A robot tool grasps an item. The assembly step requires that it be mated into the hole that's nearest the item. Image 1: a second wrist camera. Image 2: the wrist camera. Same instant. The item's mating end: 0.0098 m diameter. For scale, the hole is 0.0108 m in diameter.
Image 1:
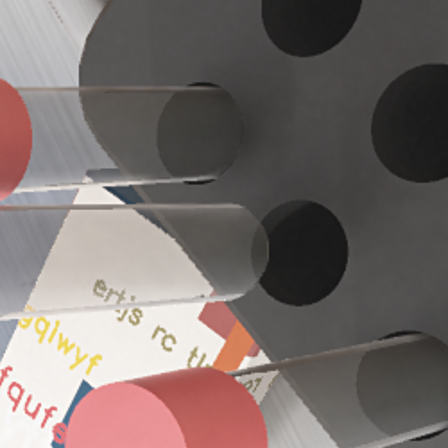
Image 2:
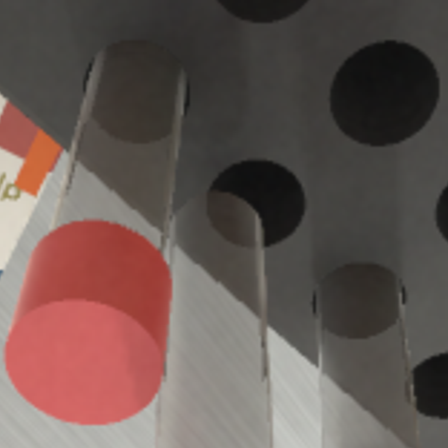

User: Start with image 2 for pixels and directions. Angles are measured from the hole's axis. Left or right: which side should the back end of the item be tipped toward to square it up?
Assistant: Left
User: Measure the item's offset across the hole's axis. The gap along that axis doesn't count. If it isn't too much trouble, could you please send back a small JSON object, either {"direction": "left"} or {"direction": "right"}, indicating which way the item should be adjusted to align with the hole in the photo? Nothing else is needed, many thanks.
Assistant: {"direction": "right"}
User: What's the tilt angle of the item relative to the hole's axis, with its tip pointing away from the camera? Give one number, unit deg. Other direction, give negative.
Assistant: 2.7
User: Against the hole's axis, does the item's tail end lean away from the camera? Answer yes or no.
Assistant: No
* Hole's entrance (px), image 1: [298, 253]
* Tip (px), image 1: [229, 251]
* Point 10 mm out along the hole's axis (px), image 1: [240, 260]
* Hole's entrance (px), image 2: [255, 205]
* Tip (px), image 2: [215, 230]
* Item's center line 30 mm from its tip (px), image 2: [214, 411]
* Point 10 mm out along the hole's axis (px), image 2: [254, 257]
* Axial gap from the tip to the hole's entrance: 5.8 mm
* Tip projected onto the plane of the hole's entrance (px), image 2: [217, 201]
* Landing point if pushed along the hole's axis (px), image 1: [261, 248]
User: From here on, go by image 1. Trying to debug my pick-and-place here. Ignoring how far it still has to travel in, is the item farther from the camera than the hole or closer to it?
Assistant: Farther
